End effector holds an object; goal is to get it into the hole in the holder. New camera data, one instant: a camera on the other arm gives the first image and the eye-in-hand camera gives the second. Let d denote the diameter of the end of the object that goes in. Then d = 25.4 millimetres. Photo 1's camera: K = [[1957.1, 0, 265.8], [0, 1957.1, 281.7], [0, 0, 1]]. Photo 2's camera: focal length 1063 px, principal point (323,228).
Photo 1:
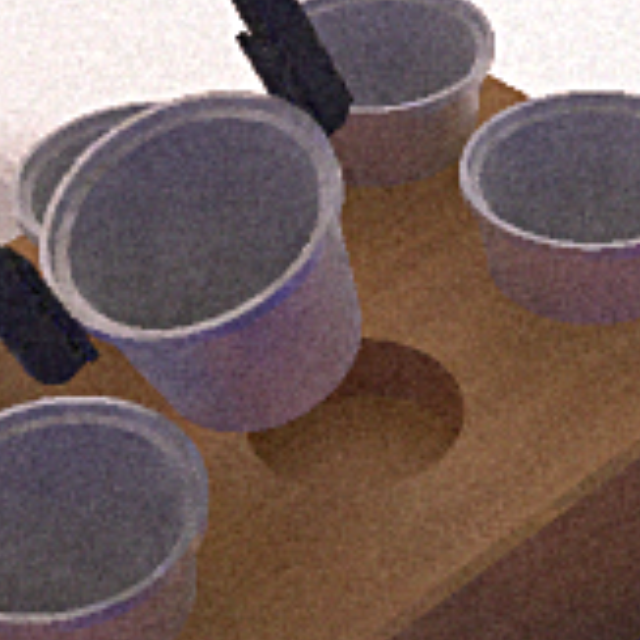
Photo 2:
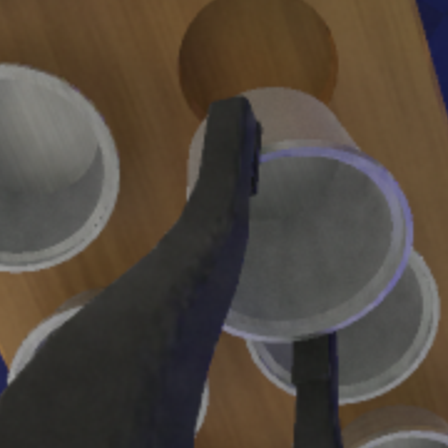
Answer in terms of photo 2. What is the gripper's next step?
Swing the object's rear end 6° to the left and 16° toward the top of the picture, pivoting on its leading end. Shift the object 11.1 mm toward the top of the picture. Then slide it straight in.
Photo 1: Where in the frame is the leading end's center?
(258,341)
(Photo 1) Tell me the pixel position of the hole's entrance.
(353,412)
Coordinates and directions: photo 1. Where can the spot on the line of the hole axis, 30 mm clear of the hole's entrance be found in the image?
(335,223)
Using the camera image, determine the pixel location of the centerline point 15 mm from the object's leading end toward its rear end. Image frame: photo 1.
(216,265)
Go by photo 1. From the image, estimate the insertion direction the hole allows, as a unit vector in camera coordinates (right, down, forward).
[0.10, 0.76, 0.64]
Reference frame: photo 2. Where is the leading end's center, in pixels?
(267,157)
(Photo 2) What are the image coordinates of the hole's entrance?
(258,67)
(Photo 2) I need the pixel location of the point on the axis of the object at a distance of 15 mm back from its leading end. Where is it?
(284,210)
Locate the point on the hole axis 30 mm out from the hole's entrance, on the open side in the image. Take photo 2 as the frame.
(268,109)
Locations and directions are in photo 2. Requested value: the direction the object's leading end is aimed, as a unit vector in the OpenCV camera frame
[-0.20, -0.58, 0.79]
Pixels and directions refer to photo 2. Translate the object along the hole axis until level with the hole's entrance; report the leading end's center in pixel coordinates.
(262,130)
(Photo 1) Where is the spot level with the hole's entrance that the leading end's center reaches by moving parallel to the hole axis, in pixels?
(272,443)
